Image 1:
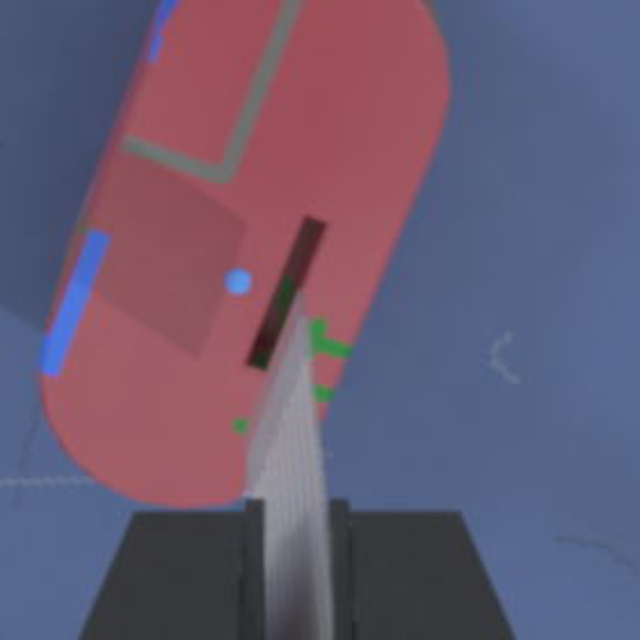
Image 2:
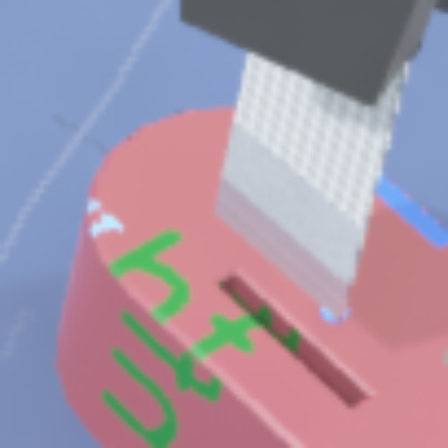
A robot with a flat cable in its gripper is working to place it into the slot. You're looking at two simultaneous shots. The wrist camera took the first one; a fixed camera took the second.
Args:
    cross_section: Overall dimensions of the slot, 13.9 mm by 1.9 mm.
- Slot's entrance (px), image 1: (285, 296)
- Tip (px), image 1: (275, 359)
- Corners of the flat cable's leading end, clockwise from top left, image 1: (298, 289), (305, 291), (251, 429), (245, 427)
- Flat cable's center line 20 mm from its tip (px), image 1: (285, 513)
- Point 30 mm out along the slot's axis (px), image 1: (284, 512)
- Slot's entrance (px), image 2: (293, 336)
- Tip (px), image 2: (278, 264)
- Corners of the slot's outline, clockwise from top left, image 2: (217, 281), (236, 270), (371, 393), (351, 405)
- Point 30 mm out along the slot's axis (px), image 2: (380, 42)
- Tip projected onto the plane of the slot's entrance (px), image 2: (264, 313)
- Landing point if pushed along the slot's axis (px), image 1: (275, 326)
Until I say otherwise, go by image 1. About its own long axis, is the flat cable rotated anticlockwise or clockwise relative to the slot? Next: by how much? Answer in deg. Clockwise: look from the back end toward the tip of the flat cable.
1° anticlockwise
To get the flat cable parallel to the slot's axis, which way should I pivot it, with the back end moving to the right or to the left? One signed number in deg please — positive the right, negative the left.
-3
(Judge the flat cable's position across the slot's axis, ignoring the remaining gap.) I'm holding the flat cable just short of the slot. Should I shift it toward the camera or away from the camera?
I should shift it toward the camera.
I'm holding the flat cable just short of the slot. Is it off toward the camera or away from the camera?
It's off away from the camera.
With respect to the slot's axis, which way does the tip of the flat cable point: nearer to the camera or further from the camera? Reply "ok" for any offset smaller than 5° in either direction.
ok
